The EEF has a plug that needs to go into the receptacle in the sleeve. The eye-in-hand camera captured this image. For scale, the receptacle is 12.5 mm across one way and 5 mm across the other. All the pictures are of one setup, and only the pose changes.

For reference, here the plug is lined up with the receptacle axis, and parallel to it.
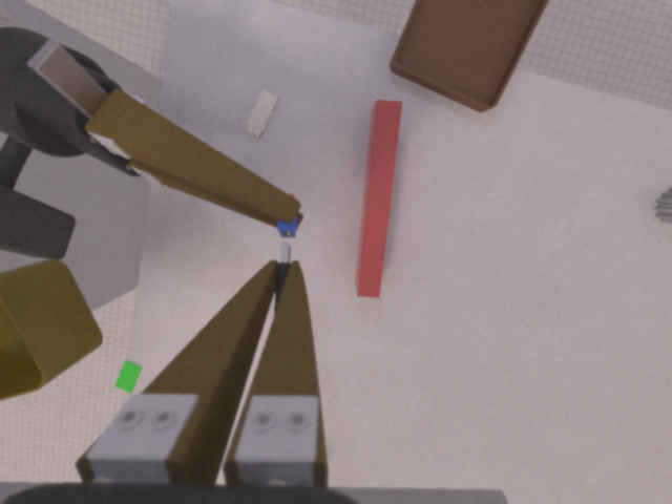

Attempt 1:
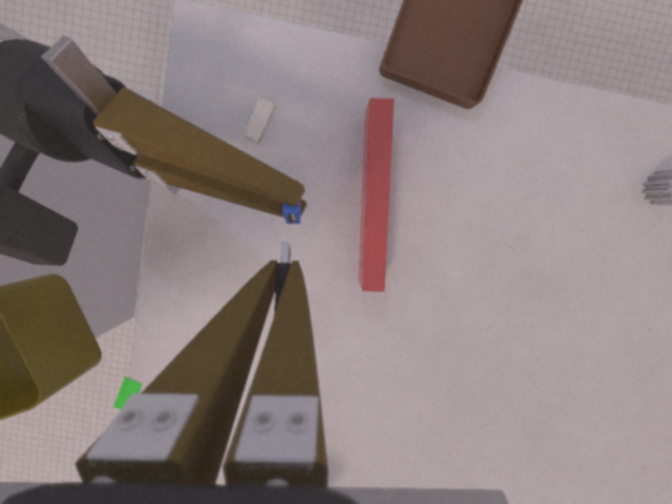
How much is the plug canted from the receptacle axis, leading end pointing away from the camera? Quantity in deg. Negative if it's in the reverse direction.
-5
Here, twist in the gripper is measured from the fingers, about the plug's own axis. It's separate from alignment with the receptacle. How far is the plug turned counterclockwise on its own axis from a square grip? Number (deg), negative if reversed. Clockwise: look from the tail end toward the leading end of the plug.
0
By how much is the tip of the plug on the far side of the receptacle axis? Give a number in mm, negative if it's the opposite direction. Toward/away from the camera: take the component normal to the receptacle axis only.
1.9
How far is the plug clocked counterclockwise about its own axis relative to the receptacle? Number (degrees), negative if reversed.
0
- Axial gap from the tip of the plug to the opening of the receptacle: 17.3 mm
